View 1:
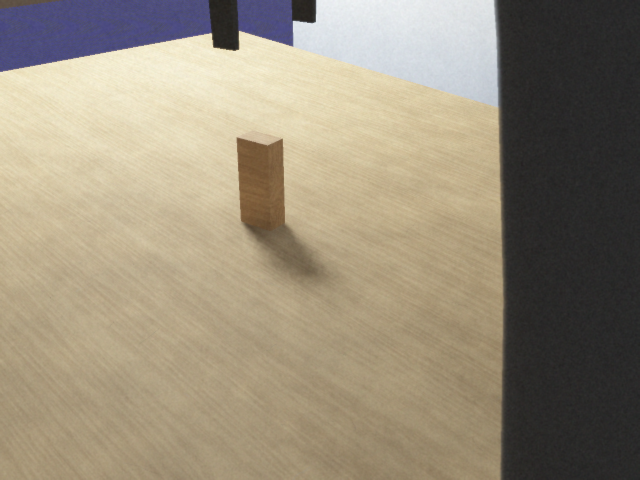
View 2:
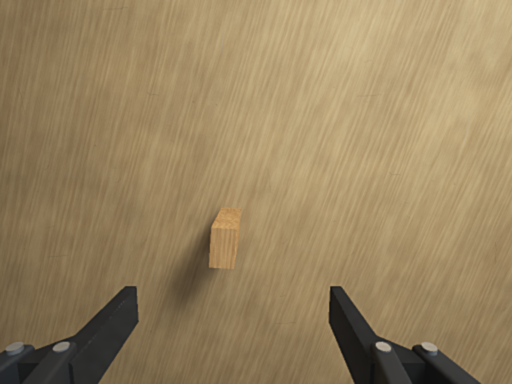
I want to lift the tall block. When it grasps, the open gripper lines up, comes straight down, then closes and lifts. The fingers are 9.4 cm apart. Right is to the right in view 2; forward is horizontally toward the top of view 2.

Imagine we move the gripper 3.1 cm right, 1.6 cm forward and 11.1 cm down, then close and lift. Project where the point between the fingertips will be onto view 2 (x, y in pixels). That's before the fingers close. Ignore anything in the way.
[278, 217]

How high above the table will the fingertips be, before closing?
3.8 cm

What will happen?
A finger hits the tall block on the way in.
